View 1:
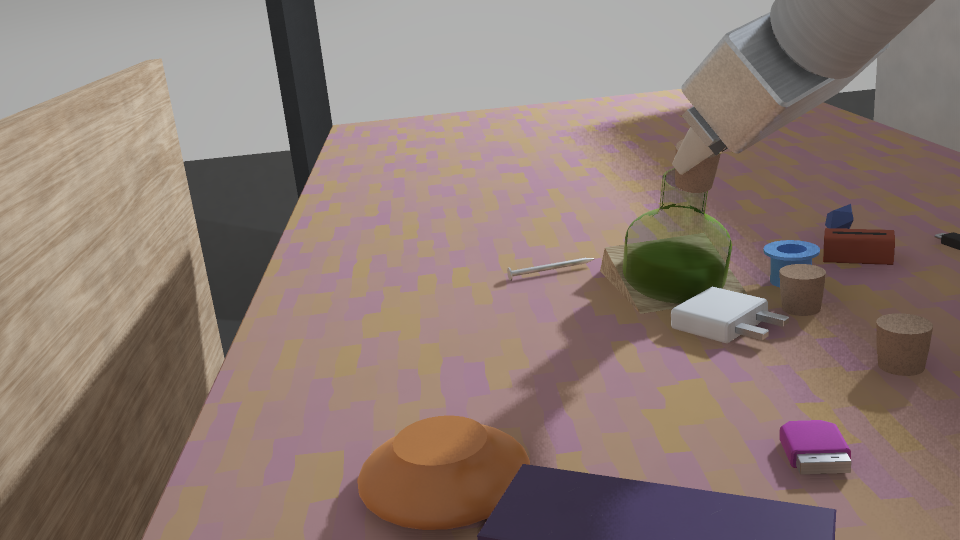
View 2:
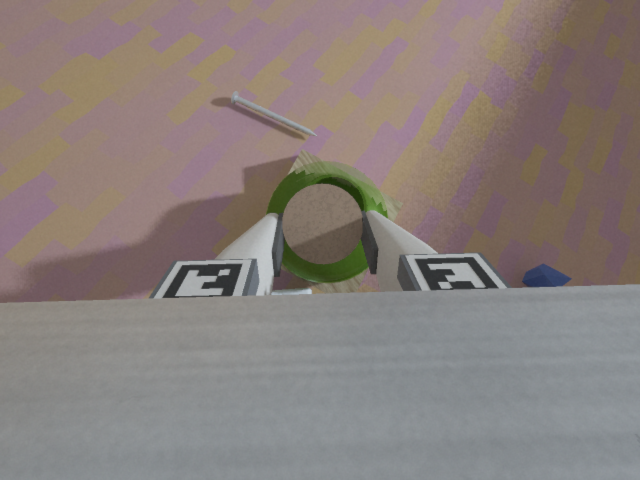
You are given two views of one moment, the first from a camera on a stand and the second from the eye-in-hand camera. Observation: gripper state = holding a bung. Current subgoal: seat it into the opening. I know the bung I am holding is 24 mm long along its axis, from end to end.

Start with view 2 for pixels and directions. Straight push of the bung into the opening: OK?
Not yet. Shift the bung 5.8 mm to the right and 10.2 mm toward the top of the picture. Then slide it straight in.
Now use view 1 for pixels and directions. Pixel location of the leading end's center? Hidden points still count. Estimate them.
[693, 183]
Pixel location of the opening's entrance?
[685, 178]
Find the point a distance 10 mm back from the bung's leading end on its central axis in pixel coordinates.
[695, 168]
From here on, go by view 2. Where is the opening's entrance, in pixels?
[333, 207]
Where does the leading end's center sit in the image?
[318, 232]
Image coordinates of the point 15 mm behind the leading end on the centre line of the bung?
[321, 227]
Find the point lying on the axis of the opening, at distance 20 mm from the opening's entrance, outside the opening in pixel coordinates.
[337, 197]
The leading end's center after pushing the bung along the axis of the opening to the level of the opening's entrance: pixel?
[318, 232]
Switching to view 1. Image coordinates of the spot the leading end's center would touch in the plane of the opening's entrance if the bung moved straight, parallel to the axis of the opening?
[692, 189]
